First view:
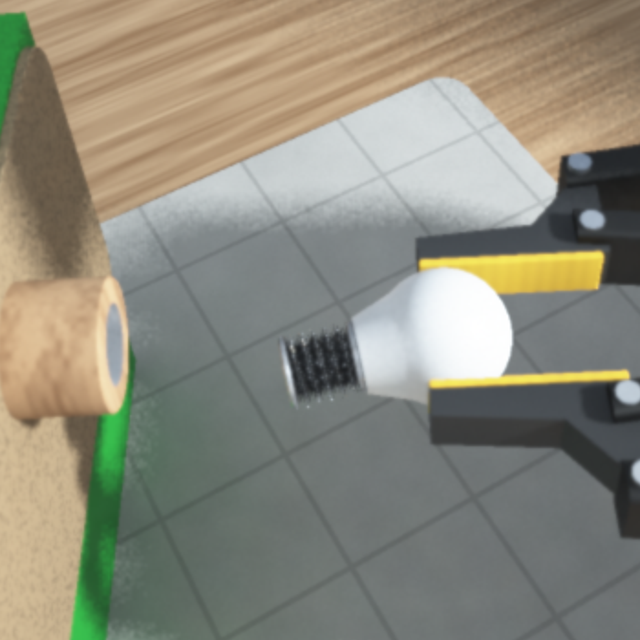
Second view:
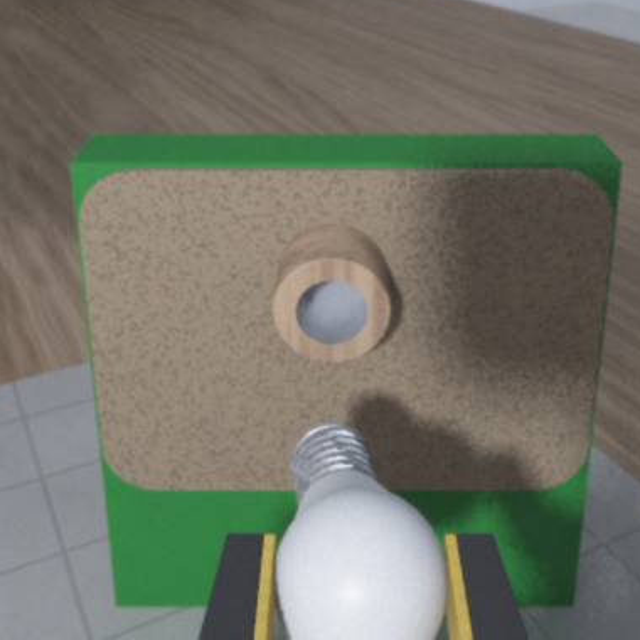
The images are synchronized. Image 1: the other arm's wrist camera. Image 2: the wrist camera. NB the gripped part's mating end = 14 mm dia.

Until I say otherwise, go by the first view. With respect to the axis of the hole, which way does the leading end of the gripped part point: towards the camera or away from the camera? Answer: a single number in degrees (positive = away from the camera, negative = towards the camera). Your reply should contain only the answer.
-2
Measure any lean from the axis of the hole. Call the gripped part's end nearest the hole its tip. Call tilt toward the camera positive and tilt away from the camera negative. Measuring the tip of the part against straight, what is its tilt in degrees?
+2°
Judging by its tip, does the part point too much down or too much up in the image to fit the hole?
down
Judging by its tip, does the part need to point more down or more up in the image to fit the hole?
up
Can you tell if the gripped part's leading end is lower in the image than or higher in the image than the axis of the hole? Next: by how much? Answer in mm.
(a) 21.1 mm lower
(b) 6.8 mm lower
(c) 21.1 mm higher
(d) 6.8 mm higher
b
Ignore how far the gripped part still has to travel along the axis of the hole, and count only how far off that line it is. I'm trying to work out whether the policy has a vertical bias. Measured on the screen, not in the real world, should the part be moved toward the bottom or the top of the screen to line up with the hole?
Top
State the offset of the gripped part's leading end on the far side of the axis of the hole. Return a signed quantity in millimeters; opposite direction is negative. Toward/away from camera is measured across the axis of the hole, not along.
+9.6
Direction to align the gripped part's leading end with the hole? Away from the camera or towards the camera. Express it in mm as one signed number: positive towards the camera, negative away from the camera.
+9.6
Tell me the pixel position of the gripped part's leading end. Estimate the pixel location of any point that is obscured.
[285, 372]
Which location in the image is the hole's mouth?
[114, 344]
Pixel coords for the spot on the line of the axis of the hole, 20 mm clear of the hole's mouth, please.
[227, 337]
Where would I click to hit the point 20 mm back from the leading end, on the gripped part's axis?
[391, 348]
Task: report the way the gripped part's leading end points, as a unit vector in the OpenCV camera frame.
[-0.98, 0.21, -0.05]
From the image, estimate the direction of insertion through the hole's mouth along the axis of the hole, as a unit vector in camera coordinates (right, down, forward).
[-1.00, 0.06, 0.02]
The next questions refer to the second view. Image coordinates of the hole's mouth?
[331, 312]
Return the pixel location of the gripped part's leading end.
[329, 455]
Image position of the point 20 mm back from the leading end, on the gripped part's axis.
[348, 533]
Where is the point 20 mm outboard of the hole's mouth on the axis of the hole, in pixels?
[331, 368]
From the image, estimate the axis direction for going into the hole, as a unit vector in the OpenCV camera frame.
[0.00, -0.32, 0.95]
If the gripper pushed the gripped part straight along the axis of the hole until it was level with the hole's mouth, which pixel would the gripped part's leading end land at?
[330, 362]
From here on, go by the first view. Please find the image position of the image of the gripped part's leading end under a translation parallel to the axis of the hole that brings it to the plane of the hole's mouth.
[126, 381]
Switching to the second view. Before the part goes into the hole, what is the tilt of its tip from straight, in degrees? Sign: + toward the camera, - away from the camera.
-3°
